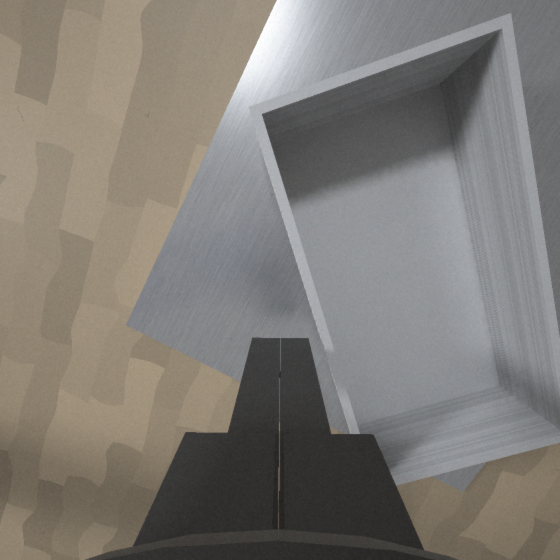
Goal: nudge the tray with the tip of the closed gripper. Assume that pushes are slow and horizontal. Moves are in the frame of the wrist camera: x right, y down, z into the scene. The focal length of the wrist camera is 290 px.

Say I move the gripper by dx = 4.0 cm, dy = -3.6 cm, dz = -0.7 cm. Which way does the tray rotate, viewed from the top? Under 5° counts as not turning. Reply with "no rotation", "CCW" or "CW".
CW

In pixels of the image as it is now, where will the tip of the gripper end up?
(363, 278)
